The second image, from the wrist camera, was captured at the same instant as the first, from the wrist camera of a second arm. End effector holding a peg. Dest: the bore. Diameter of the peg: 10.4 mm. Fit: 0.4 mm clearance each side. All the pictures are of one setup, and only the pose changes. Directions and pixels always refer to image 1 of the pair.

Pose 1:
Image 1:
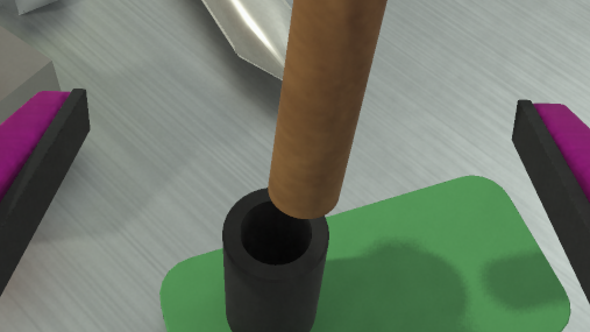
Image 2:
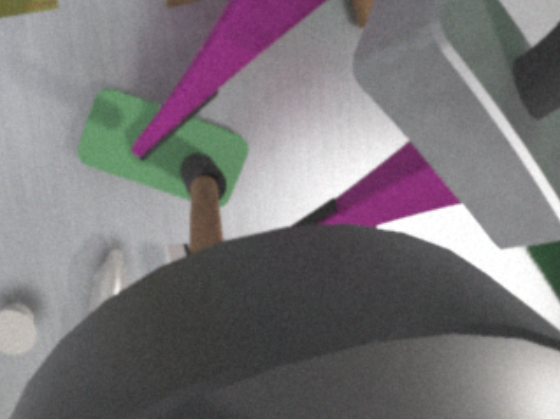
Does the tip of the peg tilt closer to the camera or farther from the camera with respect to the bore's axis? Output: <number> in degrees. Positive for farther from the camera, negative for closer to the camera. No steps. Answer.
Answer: -7

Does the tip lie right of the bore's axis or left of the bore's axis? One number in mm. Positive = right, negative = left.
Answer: 3.6

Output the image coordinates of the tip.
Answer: (303, 189)

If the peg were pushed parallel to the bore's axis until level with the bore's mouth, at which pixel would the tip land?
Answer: (299, 230)

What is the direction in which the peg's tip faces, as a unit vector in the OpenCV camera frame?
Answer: [-0.12, 0.70, 0.70]

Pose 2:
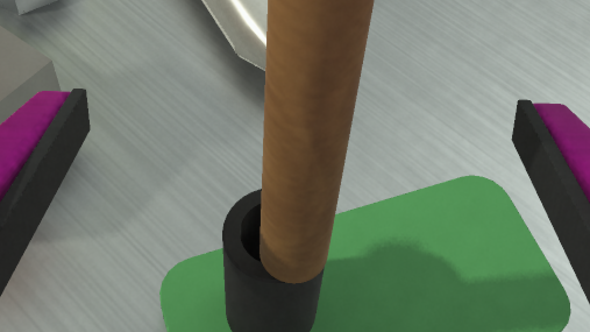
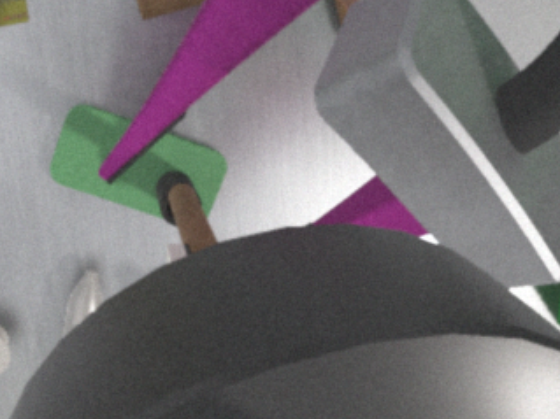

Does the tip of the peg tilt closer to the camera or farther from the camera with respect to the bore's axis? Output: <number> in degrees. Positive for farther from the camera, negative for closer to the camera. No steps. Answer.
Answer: 0

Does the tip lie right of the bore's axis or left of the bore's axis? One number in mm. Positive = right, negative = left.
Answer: 3.0

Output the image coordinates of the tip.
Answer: (293, 251)

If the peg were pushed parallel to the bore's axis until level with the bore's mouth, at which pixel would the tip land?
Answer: (293, 253)

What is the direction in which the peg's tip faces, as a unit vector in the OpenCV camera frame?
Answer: [-0.06, 0.62, 0.78]

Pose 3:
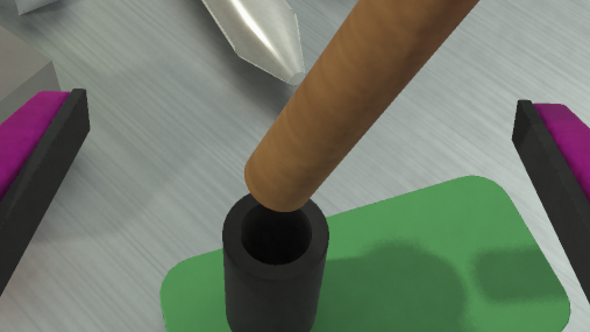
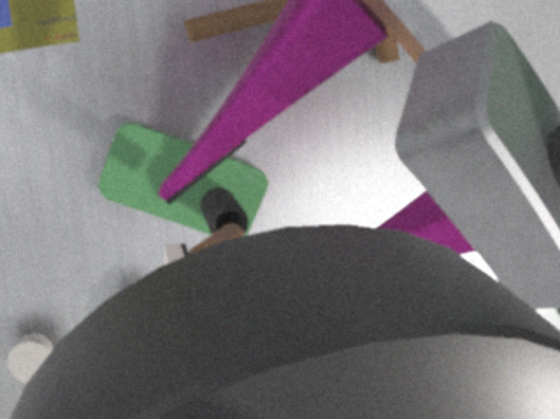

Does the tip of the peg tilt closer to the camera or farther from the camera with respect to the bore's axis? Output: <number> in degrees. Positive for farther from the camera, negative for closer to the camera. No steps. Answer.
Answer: -1

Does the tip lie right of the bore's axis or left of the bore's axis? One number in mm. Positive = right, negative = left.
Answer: -0.2

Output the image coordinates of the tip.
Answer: (277, 179)

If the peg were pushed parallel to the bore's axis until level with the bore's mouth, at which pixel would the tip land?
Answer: (275, 222)

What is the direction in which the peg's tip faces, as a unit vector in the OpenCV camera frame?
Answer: [-0.40, 0.57, 0.71]

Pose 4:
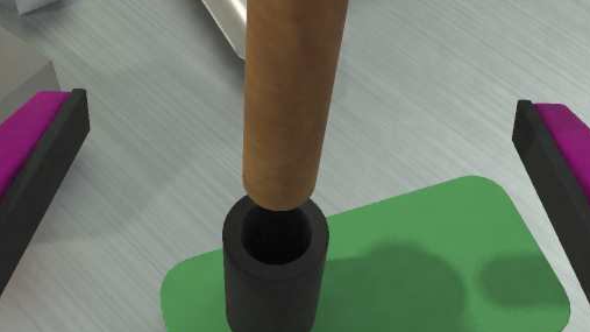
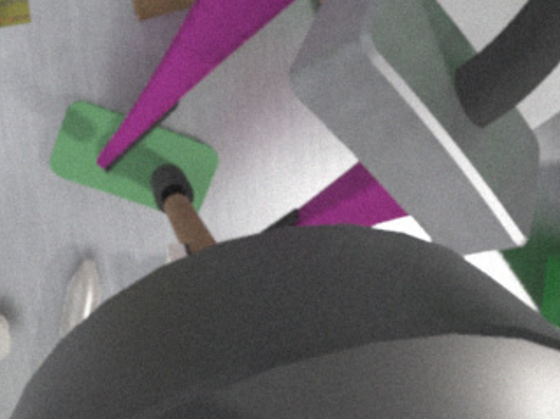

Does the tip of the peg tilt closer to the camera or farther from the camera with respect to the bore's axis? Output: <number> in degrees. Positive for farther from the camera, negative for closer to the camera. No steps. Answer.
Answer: 3

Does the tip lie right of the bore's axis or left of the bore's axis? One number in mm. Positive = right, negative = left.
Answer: 0.0

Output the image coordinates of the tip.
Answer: (279, 177)

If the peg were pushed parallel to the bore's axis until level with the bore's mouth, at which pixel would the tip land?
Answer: (275, 229)

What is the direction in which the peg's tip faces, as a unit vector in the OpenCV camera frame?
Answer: [-0.07, 0.58, 0.81]

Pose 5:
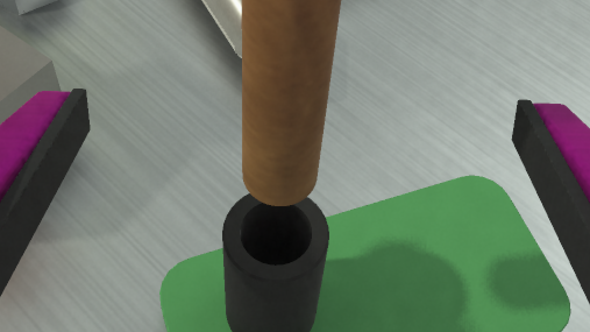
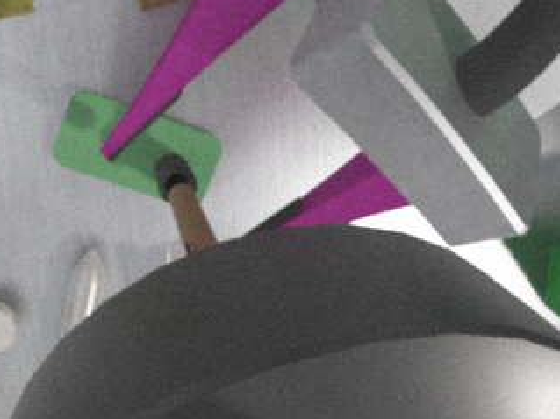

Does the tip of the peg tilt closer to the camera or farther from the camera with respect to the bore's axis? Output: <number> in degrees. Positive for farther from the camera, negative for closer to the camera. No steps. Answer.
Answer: 0

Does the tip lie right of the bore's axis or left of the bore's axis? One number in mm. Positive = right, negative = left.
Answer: 0.0

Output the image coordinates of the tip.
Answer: (279, 173)

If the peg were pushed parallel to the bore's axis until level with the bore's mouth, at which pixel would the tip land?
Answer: (276, 232)

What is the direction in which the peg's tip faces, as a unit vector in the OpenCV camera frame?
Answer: [-0.06, 0.62, 0.78]

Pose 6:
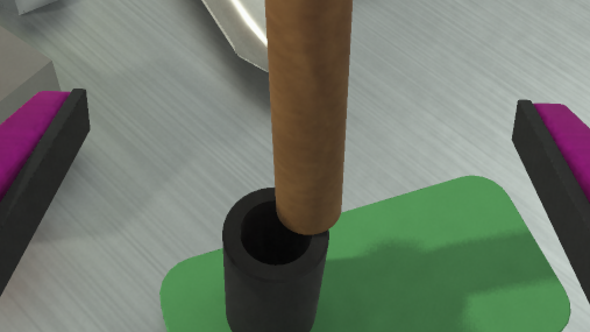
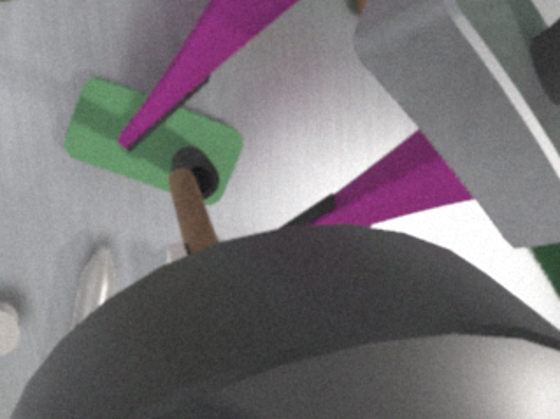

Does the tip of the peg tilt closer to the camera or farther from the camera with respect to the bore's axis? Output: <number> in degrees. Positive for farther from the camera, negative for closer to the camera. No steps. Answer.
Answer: -4

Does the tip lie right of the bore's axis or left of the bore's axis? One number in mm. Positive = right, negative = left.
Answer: 4.7

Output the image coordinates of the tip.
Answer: (308, 206)

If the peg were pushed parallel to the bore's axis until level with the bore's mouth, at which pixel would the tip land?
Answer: (308, 208)

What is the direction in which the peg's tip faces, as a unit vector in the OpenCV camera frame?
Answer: [0.01, 0.67, 0.74]
